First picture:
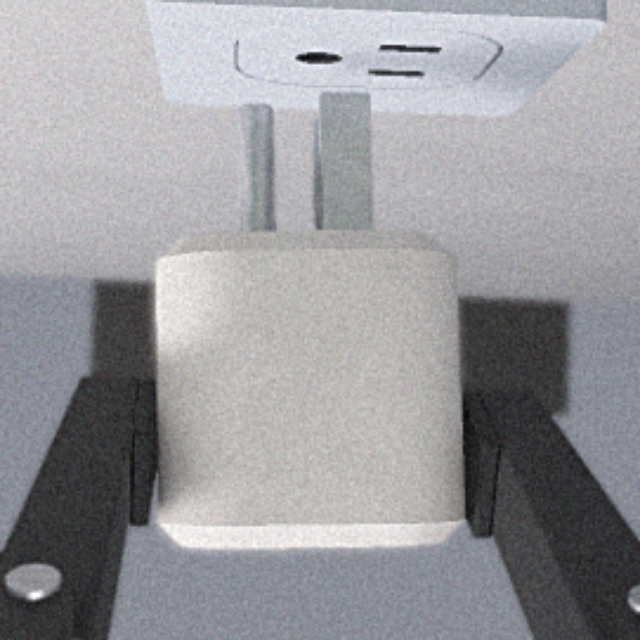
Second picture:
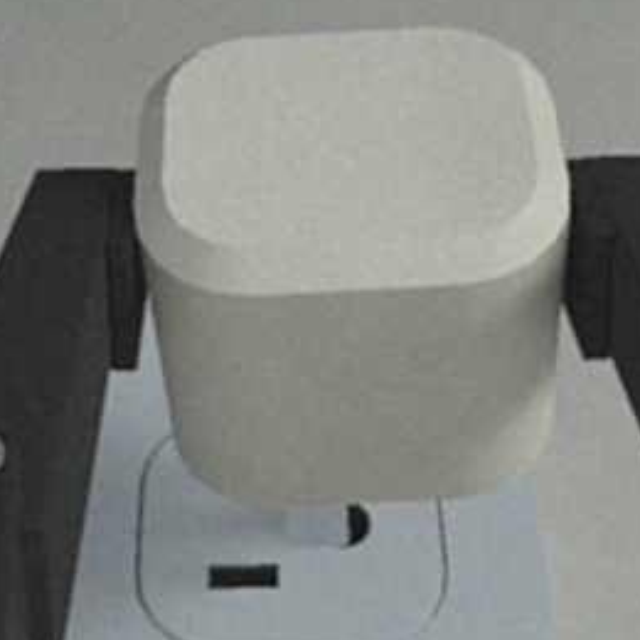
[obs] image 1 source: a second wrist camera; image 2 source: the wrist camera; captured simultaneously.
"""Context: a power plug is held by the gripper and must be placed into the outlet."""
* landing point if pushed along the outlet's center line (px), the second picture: (362, 522)
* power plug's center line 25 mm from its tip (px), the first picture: (304, 297)
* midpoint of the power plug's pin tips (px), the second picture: (363, 487)
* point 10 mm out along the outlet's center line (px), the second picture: (288, 469)
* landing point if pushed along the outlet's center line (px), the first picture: (302, 57)
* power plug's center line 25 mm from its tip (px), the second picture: (356, 345)
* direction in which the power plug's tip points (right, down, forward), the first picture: [-0.01, -0.99, 0.14]
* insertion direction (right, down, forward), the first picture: [0.04, -1.00, 0.08]
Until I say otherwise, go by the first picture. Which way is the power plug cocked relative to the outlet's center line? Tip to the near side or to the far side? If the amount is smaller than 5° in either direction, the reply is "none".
none
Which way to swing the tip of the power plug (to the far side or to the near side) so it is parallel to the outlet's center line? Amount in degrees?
3° to the near side
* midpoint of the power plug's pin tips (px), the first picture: (300, 106)
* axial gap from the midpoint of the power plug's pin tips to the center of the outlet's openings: 0.0064 m
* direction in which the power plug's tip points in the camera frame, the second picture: [0.07, 0.74, 0.67]
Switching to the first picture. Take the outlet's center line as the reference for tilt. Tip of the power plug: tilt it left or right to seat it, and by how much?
Right by 3°
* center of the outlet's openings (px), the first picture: (363, 60)
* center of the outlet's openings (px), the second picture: (289, 524)
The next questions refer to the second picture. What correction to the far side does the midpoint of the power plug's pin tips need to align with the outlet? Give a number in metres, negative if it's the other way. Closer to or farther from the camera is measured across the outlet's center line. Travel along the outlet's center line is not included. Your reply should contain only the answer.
-0.0004
